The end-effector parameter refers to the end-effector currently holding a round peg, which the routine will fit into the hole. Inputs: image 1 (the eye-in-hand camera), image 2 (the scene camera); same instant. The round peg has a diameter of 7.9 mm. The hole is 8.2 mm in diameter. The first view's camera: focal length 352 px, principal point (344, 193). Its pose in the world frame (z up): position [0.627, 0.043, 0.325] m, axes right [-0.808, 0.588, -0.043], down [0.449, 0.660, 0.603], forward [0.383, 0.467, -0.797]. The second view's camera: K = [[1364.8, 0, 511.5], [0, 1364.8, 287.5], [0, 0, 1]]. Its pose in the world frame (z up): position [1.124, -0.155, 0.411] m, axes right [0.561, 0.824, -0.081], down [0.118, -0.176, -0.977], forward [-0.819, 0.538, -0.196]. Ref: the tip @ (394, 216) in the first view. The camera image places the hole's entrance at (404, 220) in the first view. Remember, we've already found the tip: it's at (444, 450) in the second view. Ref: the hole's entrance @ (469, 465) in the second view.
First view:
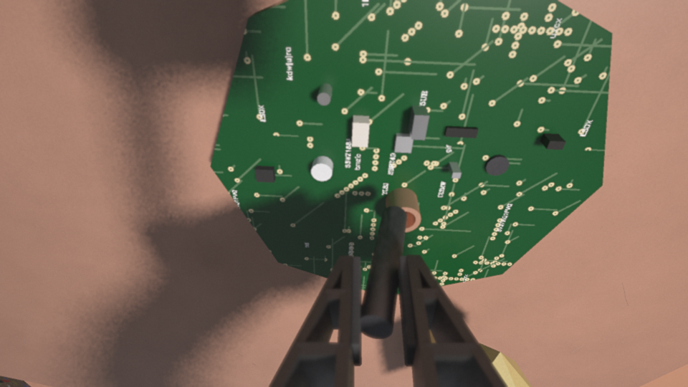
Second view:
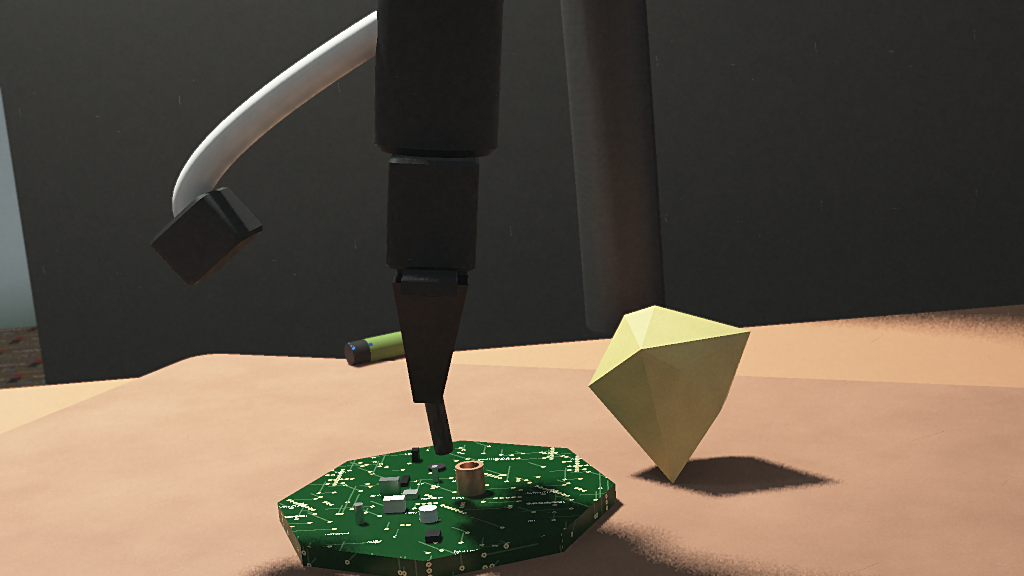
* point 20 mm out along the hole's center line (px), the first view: (410, 263)
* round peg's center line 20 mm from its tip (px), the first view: (387, 258)
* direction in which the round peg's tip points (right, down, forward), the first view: [0.22, -0.52, 0.82]
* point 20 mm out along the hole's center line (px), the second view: (465, 418)
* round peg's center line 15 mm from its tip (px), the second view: (437, 418)
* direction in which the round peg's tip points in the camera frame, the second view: [0.16, 0.92, 0.36]
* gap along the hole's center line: 9 mm
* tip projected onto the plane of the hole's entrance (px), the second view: (446, 470)
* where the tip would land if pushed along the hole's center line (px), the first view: (392, 199)
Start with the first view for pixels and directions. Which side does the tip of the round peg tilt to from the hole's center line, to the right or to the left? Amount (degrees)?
right, 9.2°
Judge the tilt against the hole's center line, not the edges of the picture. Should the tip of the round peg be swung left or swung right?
It should be swung left.
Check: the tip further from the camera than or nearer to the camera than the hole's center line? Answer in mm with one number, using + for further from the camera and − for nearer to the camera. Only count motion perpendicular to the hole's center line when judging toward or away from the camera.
-10
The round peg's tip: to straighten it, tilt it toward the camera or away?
Toward, by 6.4°.
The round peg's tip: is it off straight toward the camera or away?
Away, by 6.4°.
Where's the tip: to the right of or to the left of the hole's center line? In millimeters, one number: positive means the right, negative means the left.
-3
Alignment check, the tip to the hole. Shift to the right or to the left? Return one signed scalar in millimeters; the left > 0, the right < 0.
-3
